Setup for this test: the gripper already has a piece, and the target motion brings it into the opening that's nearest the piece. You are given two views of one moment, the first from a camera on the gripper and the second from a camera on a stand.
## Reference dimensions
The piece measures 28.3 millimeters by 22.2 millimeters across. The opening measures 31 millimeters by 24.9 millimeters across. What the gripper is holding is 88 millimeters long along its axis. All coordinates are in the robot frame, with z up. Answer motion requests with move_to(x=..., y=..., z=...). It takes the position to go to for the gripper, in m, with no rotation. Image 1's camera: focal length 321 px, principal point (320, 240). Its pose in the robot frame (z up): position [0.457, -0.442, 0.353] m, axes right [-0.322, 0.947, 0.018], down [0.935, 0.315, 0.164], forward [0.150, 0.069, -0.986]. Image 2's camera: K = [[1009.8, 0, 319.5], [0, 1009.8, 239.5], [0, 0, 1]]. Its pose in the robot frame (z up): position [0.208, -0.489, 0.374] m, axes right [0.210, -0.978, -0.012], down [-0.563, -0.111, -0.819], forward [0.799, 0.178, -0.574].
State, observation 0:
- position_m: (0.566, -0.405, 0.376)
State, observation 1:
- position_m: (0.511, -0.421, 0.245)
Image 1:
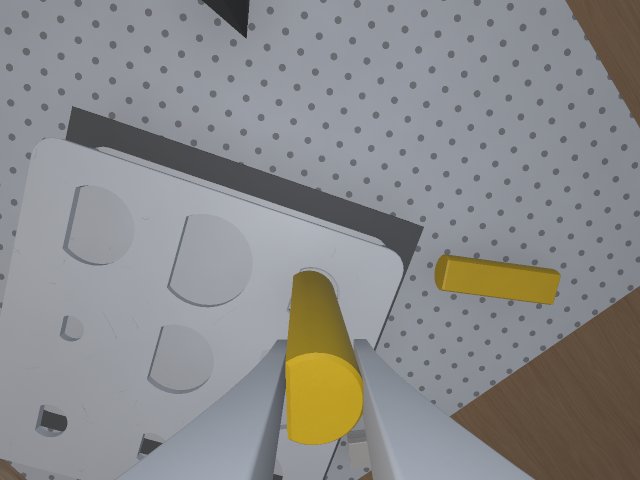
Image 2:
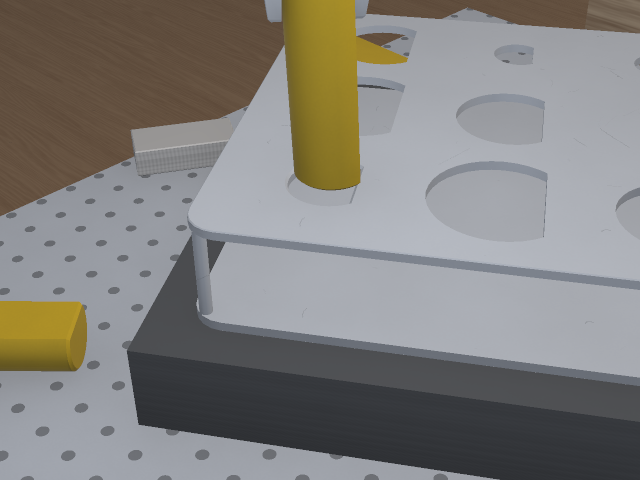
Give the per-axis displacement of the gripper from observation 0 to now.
(-0.055, -0.016, -0.131)

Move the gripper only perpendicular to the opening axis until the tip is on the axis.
move_to(x=0.513, y=-0.419, z=0.245)

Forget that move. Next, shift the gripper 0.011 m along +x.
move_to(x=0.522, y=-0.421, z=0.245)
